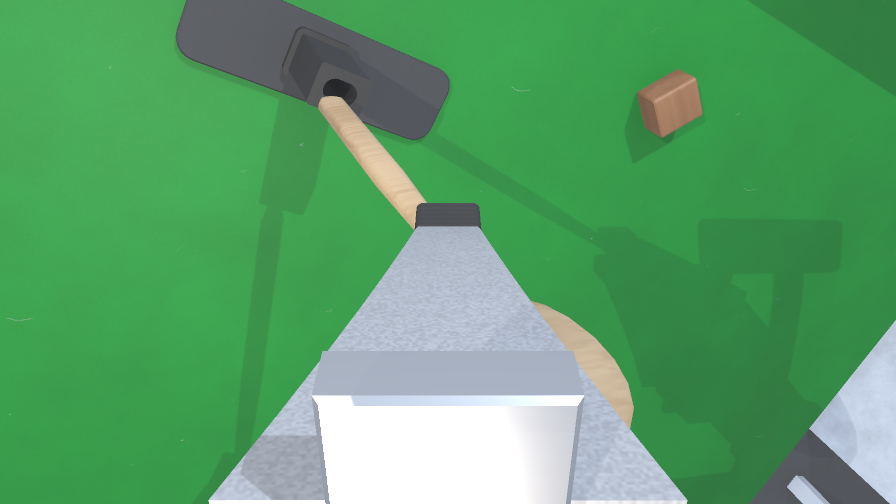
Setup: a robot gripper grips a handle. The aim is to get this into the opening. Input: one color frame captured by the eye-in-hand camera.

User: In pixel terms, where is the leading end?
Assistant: [328, 100]

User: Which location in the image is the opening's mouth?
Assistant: [340, 92]

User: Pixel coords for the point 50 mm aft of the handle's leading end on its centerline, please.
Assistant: [380, 166]

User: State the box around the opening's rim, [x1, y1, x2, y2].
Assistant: [323, 78, 356, 106]

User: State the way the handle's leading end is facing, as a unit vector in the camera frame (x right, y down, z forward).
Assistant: [-0.41, -0.52, 0.75]

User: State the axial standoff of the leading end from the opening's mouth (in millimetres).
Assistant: 3.1 mm

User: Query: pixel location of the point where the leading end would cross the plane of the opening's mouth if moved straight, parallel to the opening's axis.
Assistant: [326, 97]

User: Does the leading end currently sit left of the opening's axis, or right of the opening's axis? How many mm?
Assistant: Left, 4.8 mm

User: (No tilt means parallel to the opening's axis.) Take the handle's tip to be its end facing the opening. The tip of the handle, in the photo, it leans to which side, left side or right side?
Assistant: left

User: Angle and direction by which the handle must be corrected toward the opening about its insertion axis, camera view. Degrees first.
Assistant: 27° clockwise

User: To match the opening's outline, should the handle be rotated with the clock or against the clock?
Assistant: with

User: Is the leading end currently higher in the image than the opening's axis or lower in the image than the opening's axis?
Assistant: Lower

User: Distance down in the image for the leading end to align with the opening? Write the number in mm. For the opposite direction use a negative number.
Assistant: -1.2

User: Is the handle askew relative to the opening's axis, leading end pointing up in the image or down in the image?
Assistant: Up

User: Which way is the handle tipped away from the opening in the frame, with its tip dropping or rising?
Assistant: rising
